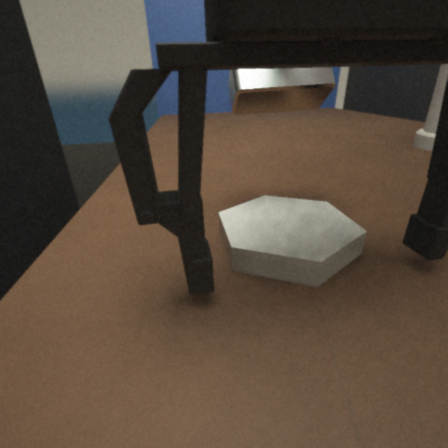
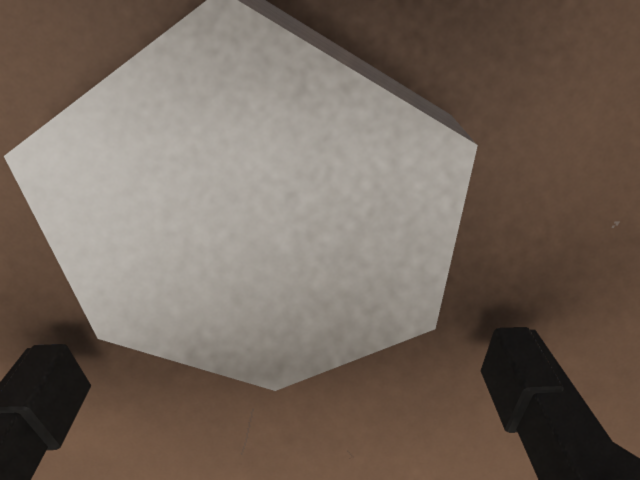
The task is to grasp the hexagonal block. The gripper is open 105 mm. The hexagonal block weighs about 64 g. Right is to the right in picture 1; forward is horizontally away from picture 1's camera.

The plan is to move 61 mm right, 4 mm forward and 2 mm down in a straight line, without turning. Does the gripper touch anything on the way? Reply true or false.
true
